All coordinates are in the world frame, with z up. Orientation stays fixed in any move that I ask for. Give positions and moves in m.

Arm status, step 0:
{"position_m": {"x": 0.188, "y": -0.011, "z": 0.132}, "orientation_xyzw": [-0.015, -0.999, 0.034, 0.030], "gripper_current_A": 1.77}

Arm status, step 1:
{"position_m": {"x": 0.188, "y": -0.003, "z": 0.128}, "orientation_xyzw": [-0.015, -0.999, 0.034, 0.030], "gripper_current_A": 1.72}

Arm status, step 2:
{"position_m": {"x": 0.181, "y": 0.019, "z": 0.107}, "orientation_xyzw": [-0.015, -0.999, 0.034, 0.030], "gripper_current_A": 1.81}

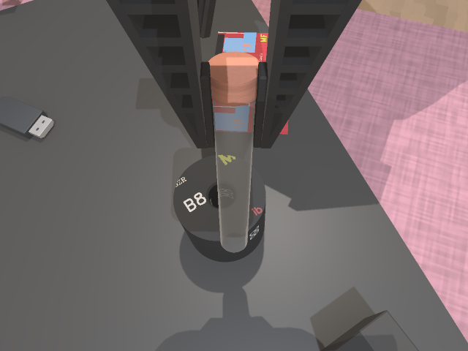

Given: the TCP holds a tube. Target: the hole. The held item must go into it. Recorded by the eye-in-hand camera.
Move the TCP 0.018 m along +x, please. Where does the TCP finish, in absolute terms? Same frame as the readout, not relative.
{"x": 0.199, "y": 0.019, "z": 0.107}
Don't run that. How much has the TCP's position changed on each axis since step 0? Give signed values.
{"x": -0.007, "y": 0.030, "z": -0.025}
